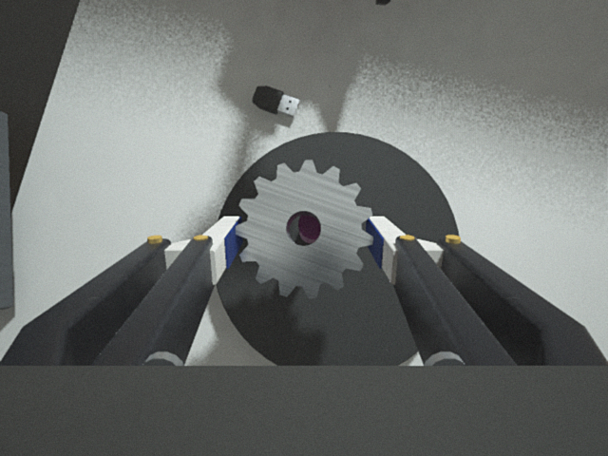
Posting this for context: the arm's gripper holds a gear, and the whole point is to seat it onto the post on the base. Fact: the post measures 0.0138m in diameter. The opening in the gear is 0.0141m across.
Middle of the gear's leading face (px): (305, 230)
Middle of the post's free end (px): (313, 223)
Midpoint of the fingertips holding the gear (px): (304, 229)
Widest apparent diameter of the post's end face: 24 px
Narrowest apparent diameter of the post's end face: 24 px
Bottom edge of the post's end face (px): (313, 235)
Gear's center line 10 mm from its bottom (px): (304, 229)
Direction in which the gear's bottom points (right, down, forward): [0.05, 0.08, 1.00]
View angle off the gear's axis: 5°
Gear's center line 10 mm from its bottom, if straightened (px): (305, 229)
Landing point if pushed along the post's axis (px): (305, 231)

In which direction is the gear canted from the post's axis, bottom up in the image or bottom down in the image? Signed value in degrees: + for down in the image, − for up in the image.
0

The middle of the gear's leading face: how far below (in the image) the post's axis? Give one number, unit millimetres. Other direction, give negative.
3.3

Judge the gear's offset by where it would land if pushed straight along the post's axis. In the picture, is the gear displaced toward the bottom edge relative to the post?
Yes

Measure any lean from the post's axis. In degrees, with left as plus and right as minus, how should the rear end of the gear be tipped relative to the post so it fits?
-3°

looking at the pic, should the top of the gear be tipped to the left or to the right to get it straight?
right
